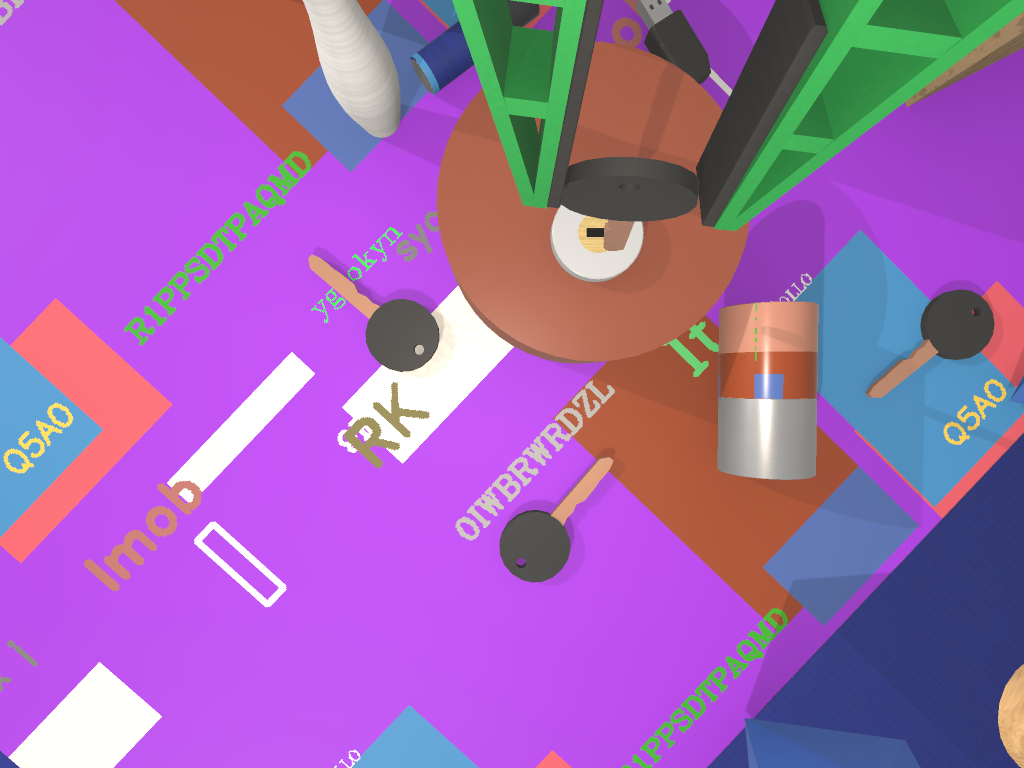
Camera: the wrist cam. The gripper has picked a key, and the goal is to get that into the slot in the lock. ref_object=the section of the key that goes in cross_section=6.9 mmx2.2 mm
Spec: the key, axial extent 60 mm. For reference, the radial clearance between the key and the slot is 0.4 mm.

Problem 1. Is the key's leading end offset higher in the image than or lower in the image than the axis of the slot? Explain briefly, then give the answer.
Tip at [610, 246], slot at [598, 232]
Gap along the axis ≈ 18.7 mm
Pushed straight in, it lands at [598, 261]
Its miss has a component of 28.5 px down in the image
Scale that way ≈ 3.16 px/mm
Offset = 28.5 / 3.16 = 9.0 mm
=> Lower
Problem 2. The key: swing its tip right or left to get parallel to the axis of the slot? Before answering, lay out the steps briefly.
Tip at [610, 246]
50 mm back along its center line: [628, 185]
If it were straight, that would be at [667, 184]
The difference has a component of 38.7 px left
At about 5.17 px/mm, that's 38.7 / 5.17 = 7.5 mm
Its upper end leans asin(7.5 / 50) = 9° that way, so its tip points right
=> Left
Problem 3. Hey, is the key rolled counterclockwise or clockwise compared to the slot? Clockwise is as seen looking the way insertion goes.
Clockwise
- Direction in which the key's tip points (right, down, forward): [0.11, -0.04, 0.99]
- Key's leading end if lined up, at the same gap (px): [611, 214]
